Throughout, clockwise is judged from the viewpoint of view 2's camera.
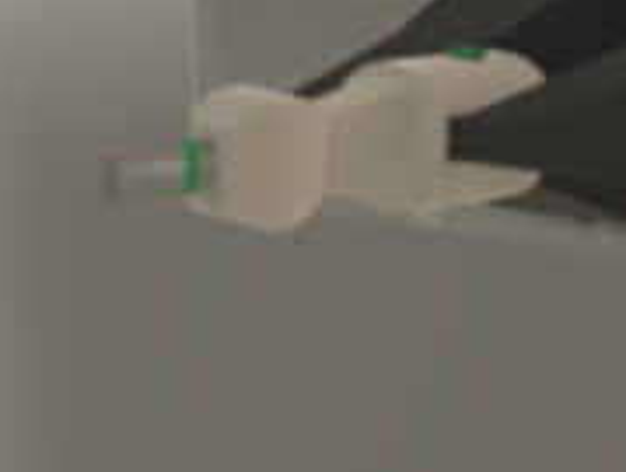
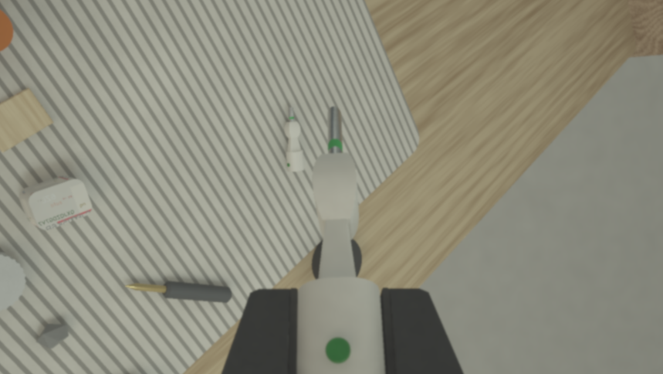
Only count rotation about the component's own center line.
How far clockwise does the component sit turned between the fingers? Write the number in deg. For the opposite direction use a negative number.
-6
